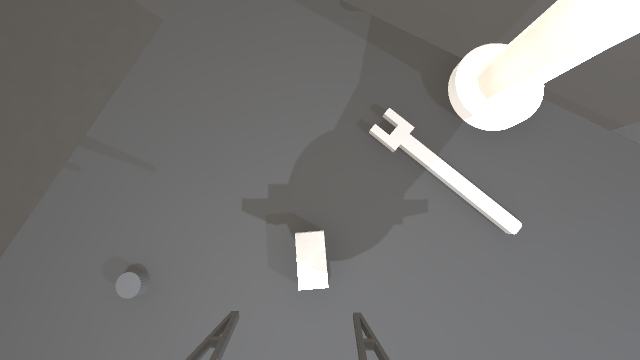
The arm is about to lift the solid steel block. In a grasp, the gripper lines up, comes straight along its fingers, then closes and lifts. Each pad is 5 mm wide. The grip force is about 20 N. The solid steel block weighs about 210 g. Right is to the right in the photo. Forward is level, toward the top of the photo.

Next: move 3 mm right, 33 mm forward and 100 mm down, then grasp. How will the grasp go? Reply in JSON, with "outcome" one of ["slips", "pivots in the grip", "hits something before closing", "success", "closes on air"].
{"outcome": "success"}

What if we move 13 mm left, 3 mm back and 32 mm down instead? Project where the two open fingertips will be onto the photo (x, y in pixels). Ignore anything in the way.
(234, 303) and (330, 304)

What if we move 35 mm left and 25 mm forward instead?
(184, 271) and (294, 273)

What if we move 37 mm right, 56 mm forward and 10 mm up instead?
(299, 221) and (416, 222)

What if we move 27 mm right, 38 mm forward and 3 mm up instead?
(284, 250) and (397, 251)

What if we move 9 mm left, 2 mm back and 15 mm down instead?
(233, 310) and (337, 312)

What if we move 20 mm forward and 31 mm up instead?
(222, 292) and (358, 294)

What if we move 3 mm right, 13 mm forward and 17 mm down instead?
(252, 285) and (354, 286)

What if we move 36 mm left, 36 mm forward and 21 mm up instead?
(166, 257) and (290, 258)
